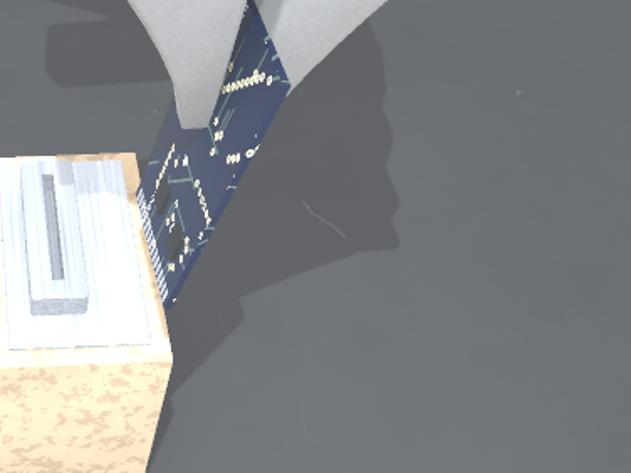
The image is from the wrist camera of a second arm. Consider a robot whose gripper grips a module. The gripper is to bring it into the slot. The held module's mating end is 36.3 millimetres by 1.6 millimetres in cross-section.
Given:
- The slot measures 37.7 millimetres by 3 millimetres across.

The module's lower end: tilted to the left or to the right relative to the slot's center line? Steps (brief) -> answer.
Lower end at (151, 249)
50 mm back along its center line: (239, 65)
If it were straight, that would be at (186, 66)
The difference has a component of 54.4 px to the right
At about 5.4 px/mm, that's 54.4 / 5.4 = 10.1 mm
Its rear end leans asin(10.1 / 50) = 12° that way, so its lower end points to the left
Final answer: left

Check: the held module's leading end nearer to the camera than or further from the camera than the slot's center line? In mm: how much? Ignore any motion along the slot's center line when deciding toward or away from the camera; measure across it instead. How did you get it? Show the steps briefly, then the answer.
Lower end at (151, 249), slot at (52, 224)
Gap along the axis ≈ 15.2 mm
Pushed straight in, it lands at (143, 292)
Its miss has a component of 57.8 px nearer to the camera
Scale that way ≈ 2.95 px/mm
Offset = 57.8 / 2.95 = 19.6 mm
Final answer: nearer, 19.6 mm

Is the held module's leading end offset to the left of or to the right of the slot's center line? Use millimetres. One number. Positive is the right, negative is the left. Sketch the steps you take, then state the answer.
Lower end at (151, 249), slot at (52, 224)
Gap along the axis ≈ 15.2 mm
Pushed straight in, it lands at (143, 292)
Its miss has a component of 98.2 px to the right
Scale that way ≈ 3.97 px/mm
Offset = 98.2 / 3.97 = 24.7 mm
Final answer: 24.7

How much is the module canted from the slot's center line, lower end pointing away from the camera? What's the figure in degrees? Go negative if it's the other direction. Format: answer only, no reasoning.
-4

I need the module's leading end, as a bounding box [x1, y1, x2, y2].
[135, 194, 169, 309]

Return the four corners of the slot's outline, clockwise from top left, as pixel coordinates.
(41, 174), (53, 173), (64, 279), (52, 280)

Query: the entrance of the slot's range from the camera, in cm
24.6 cm
